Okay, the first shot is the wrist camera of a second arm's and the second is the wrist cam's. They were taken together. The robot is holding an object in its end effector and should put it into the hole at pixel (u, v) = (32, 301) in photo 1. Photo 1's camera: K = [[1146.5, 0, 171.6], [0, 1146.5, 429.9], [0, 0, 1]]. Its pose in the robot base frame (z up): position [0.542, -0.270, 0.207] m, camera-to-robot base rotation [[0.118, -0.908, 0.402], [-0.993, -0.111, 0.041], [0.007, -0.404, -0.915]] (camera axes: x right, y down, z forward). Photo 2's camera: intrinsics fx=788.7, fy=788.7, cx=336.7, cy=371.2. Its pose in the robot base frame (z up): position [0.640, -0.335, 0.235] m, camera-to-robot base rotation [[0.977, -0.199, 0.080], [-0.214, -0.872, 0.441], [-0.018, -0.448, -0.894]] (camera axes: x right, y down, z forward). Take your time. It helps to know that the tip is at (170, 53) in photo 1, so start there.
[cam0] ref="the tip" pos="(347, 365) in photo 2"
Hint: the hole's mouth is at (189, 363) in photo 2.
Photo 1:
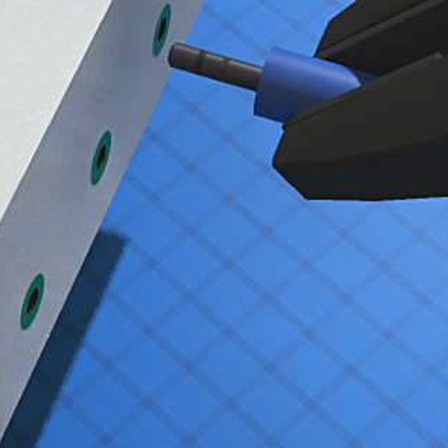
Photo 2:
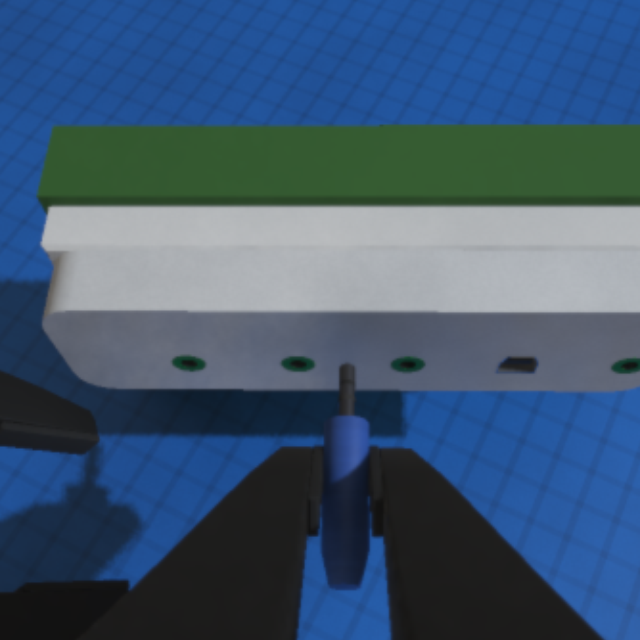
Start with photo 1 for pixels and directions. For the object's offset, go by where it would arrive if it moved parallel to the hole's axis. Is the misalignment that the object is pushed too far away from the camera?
Yes
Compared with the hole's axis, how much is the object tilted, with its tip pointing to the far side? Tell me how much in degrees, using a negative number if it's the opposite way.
0
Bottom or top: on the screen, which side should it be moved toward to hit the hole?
bottom
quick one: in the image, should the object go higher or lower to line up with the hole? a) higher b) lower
b
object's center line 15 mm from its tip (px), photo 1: (271, 82)
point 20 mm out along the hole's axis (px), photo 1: (166, 345)
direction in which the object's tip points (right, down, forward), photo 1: [-0.94, -0.32, 0.13]
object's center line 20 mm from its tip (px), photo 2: (346, 450)
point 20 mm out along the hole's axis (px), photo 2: (180, 441)
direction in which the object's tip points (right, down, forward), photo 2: [0.02, -0.89, 0.45]
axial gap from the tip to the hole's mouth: 6.6 mm
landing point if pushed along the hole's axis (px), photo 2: (347, 339)
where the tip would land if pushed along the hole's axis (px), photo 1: (127, 41)
